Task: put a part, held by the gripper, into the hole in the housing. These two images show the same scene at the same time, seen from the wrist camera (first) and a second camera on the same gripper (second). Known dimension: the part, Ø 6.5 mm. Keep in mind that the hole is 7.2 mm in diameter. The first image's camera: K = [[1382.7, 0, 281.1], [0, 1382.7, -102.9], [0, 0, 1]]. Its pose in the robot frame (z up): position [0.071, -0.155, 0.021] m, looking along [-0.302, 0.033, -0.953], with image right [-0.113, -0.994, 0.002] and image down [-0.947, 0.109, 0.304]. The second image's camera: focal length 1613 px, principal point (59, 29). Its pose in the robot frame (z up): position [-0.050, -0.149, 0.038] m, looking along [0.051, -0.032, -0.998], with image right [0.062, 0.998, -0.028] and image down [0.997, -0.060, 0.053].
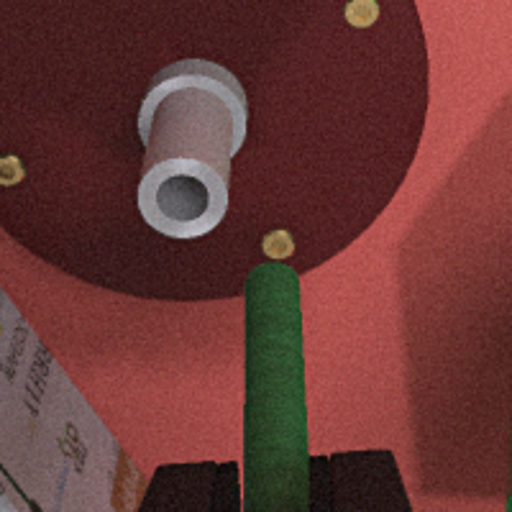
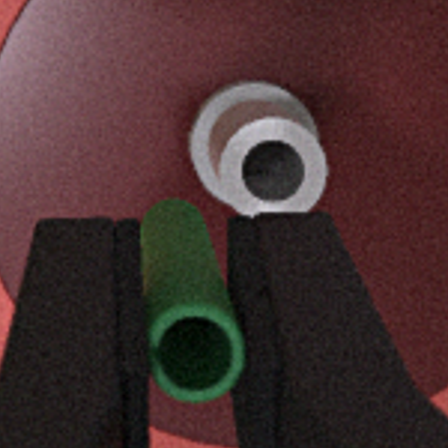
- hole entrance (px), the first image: (182, 198)
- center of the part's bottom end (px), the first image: (272, 285)
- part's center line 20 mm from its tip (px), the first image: (275, 400)
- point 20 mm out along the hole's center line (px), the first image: (171, 282)
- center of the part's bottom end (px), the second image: (173, 231)
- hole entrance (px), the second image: (273, 171)
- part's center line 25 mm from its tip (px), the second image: (181, 274)
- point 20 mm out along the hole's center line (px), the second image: (293, 198)
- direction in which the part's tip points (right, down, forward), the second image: [0.04, -0.02, 1.00]
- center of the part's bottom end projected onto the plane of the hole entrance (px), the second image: (164, 191)
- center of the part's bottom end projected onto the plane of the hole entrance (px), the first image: (273, 177)
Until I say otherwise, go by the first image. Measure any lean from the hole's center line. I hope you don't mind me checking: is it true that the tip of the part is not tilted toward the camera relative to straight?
No
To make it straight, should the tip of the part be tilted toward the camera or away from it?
The tip should be tilted 2° away from the camera.
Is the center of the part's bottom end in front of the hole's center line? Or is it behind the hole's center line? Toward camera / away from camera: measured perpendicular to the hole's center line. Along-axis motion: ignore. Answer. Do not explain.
in front
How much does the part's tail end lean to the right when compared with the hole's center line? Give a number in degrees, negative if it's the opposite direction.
1
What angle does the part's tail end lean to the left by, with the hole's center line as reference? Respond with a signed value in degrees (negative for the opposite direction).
-1
